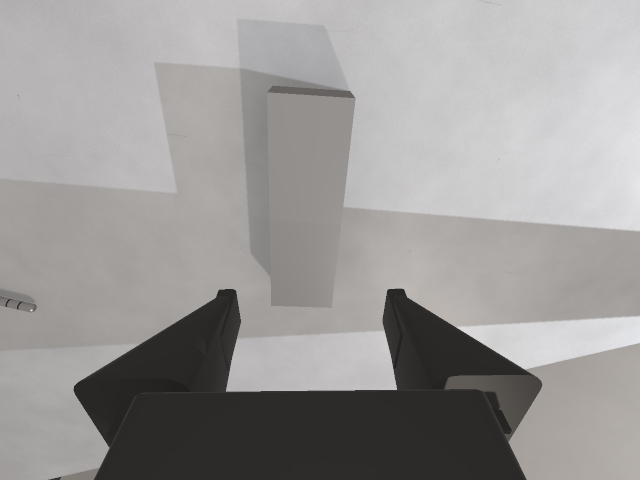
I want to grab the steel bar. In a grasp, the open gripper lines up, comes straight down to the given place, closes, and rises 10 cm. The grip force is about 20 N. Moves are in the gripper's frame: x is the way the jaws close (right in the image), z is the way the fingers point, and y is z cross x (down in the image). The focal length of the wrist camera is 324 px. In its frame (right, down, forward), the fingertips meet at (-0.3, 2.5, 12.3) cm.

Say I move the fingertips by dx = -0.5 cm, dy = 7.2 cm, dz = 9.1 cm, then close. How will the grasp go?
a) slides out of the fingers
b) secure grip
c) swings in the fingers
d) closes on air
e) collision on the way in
c

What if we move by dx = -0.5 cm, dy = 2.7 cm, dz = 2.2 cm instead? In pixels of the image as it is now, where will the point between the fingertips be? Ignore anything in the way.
(301, 316)

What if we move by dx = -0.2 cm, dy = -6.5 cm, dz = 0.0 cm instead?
(305, 128)
